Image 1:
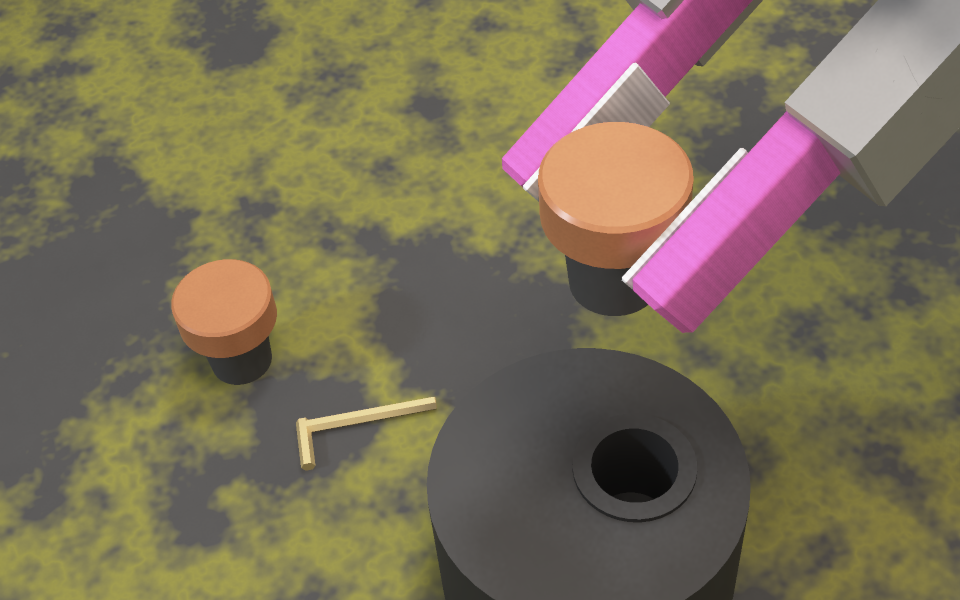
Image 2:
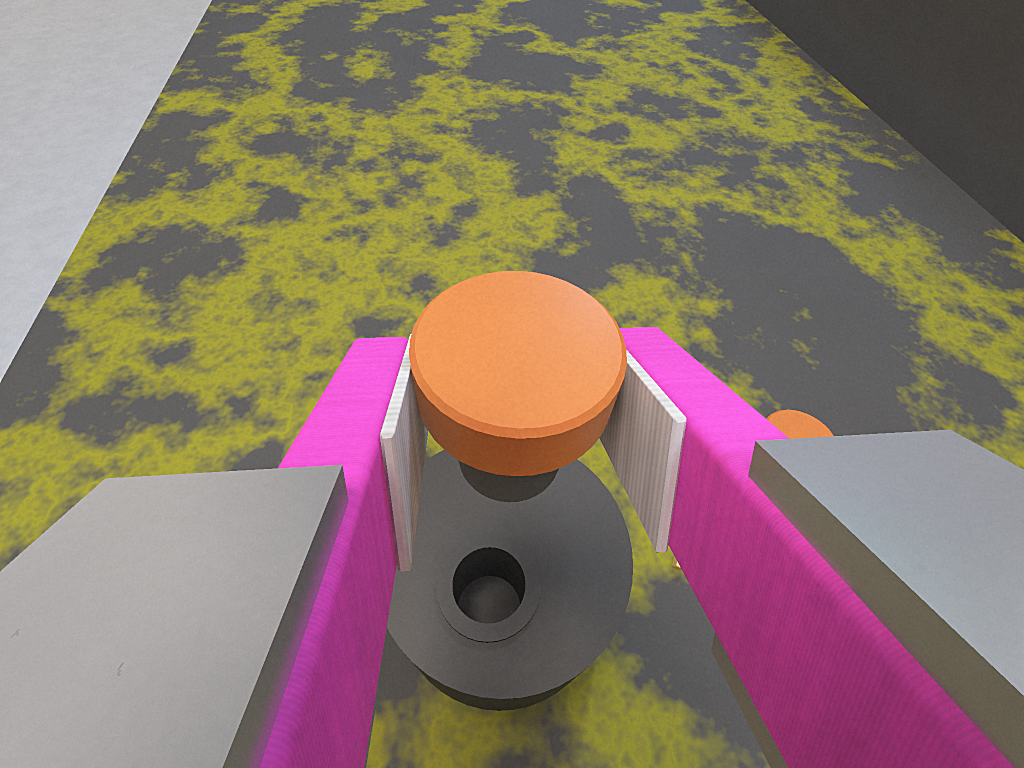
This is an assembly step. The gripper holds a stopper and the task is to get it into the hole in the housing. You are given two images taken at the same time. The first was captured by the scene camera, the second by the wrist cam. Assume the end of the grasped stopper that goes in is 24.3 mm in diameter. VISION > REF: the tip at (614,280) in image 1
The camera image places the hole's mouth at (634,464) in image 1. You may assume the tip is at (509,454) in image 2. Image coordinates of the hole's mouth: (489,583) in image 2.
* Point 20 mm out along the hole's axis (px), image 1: (636,425)
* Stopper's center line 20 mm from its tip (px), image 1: (614,224)
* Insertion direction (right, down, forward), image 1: [0.06, 0.62, 0.78]
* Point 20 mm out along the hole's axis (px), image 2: (488,566)
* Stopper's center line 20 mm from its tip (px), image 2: (513,401)
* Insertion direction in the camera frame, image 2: [-0.04, 0.59, 0.81]
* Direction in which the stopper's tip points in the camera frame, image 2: [-0.04, 0.59, 0.80]
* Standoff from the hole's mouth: 82 mm
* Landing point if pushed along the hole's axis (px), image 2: (501,567)
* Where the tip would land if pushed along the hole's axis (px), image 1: (610,463)

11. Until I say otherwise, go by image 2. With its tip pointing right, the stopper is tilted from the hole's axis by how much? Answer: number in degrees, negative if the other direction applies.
-1

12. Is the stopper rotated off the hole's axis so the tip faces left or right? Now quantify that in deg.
1° left

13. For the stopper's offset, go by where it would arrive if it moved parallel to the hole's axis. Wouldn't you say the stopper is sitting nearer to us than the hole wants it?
No

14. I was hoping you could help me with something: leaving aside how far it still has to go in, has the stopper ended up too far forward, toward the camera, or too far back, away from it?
back

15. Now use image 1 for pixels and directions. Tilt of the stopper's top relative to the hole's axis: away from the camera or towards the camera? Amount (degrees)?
0°
